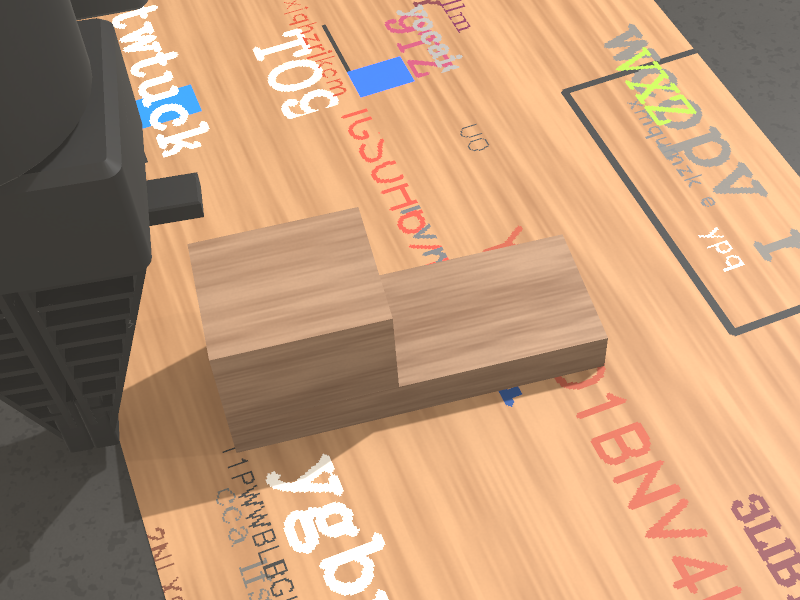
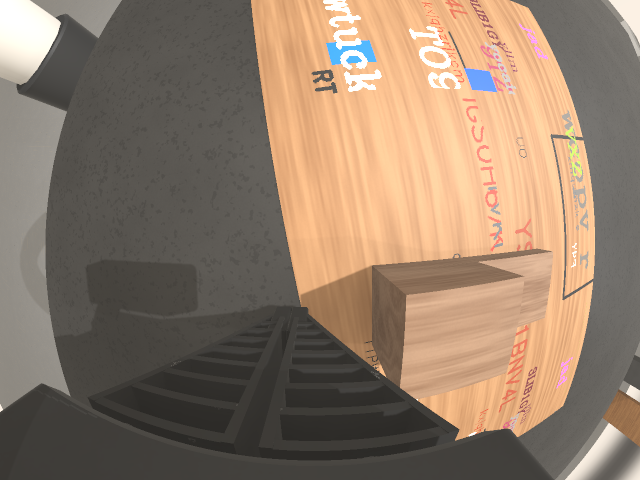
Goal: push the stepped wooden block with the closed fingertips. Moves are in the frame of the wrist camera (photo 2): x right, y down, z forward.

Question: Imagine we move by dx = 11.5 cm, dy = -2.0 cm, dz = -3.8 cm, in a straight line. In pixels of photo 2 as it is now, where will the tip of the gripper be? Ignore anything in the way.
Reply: [550, 286]

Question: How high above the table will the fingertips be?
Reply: 4.6 cm

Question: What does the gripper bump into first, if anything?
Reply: The stepped wooden block

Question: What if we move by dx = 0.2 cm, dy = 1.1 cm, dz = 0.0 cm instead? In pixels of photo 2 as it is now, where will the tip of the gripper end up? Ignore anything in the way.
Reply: [296, 346]

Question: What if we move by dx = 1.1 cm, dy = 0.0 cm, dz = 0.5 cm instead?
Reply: [314, 322]

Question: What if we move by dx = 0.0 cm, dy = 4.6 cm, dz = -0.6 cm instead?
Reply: [294, 408]

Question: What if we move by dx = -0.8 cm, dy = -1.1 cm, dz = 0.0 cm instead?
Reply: [274, 303]
